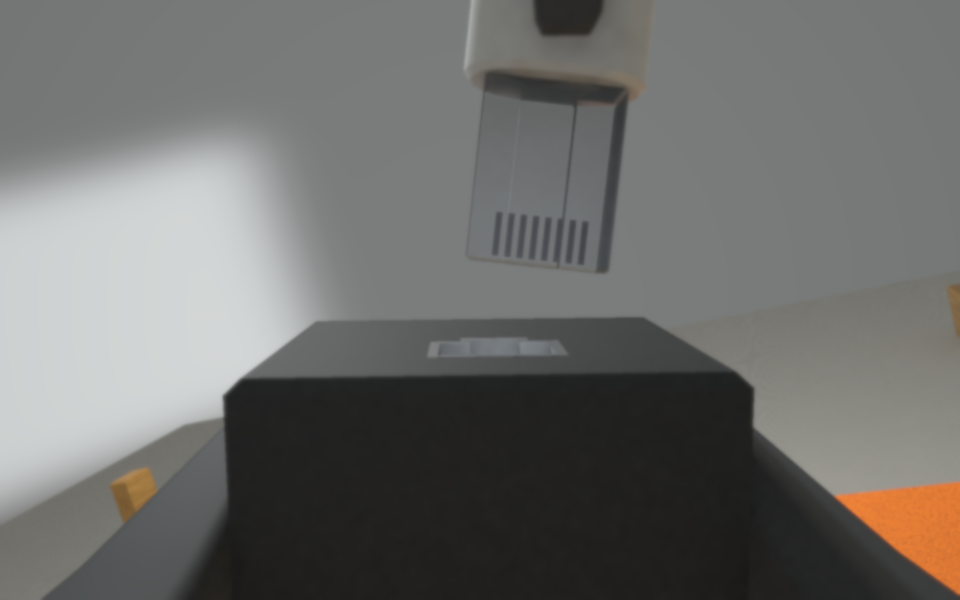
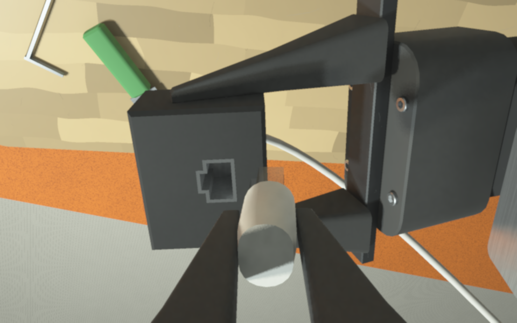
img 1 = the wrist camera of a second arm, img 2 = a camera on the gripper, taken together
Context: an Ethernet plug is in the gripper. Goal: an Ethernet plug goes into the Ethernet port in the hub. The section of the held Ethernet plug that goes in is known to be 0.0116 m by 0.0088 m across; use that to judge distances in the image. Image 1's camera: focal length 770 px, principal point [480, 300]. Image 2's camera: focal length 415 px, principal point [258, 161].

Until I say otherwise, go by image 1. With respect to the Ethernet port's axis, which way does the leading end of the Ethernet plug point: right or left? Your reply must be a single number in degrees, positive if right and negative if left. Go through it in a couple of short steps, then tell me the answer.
Leading end at [533, 266]
10 mm back along its center line: [547, 148]
If it were straight, that would be at [533, 146]
The difference has a component of 13.5 px right
At about 11.95 px/mm, that's 13.5 / 11.95 = 1.1 mm
Its tail end leans asin(1.1 / 10) = 6° that way, so its leading end points left
Final answer: -6

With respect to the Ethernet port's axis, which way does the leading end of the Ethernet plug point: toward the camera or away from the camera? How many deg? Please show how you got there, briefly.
If it were straight, the Ethernet plug would be seen about 86° from end-on
It's seen about 91° from end-on
Its tail end leans 91 - 86 = 5° away from the camera, so its leading end points toward the camera
Final answer: toward, 5°

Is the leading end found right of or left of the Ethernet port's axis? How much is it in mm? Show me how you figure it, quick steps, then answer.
Leading end at [533, 266], Ethernet port at [496, 348]
Gap along the axis ≈ 9.7 mm
Pushed straight in, it lands at [534, 378]
Its miss has a component of 37.4 px right
Scale that way ≈ 10.44 px/mm
Offset = 37.4 / 10.44 = 3.6 mm
Final answer: right, 3.6 mm

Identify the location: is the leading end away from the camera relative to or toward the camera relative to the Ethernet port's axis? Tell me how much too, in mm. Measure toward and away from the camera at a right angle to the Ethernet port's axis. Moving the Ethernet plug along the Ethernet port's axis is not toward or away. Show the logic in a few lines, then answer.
Image 1: leading end at [533, 266], Ethernet port at [496, 348]
Image 2: leading end at [271, 186], Ethernet port at [220, 181]
Let g be the gap along the axis, d the offset away from image 1's camera, and s the offset to the right in image 1
s ≈ 3.6 mm
In image 1 it looks 7.0 mm out along the axis: 0.98 g + 0.18 d = 7.0
In image 2 it looks 14.0 mm across the axis (right is positive): -0.99 d - 0.14 s = 14.0
Solving: g = 9.8 mm, d = -14.7 mm
Final answer: toward, 14.7 mm

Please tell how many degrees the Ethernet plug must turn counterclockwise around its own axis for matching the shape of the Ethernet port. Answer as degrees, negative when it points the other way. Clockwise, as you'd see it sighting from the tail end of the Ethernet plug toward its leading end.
+1

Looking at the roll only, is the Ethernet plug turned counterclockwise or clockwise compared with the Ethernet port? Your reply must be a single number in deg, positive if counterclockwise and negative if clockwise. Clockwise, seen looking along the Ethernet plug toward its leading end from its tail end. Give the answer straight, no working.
-1
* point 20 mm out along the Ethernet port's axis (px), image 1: [494, 156]
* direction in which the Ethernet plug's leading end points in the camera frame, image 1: [-0.11, 0.99, 0.04]
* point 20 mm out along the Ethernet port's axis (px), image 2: [214, 218]
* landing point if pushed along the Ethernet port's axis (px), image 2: [270, 171]

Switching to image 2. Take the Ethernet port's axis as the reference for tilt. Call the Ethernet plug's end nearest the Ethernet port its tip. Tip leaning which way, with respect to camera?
Away from the camera.
